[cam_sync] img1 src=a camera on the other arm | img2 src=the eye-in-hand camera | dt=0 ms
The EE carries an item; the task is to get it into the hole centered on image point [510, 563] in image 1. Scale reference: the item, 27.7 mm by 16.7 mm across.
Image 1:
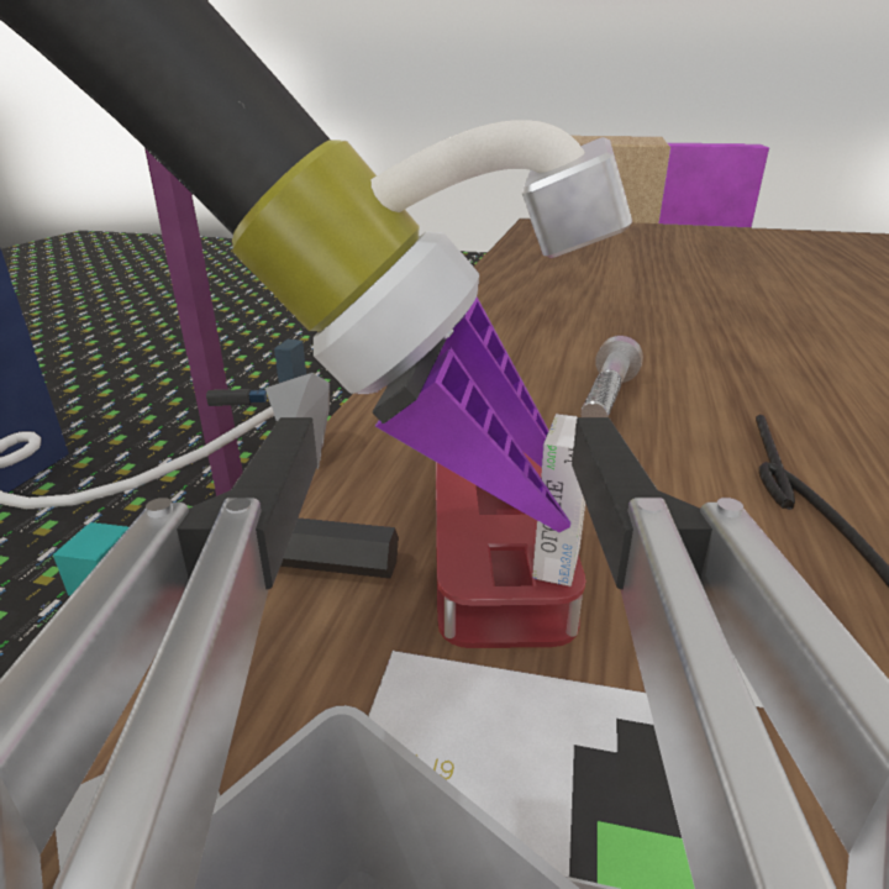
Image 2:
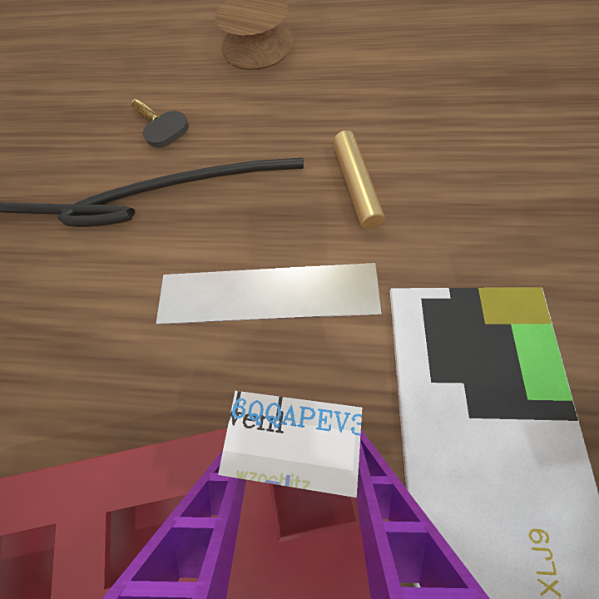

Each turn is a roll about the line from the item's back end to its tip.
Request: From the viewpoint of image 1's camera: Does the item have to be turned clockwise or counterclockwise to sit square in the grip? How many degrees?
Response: counterclockwise, 7 deg

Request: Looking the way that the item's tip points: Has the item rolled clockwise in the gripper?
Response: yes

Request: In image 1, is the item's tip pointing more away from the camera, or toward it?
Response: away
